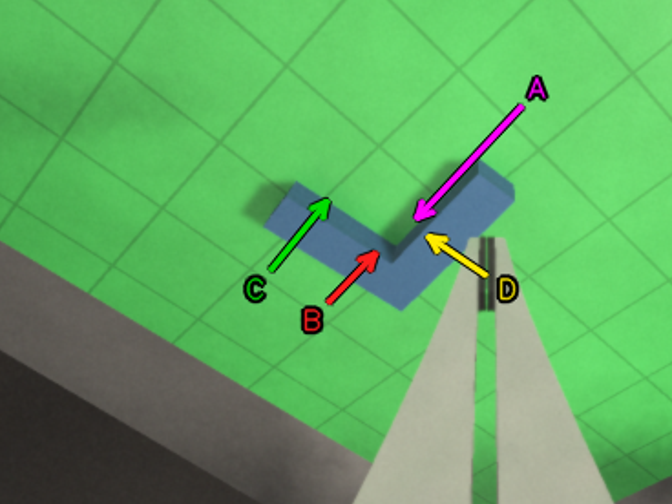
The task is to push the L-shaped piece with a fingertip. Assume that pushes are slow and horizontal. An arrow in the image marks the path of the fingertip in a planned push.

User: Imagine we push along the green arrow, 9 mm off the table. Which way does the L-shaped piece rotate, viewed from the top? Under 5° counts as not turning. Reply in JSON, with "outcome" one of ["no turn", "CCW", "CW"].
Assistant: {"outcome": "CW"}
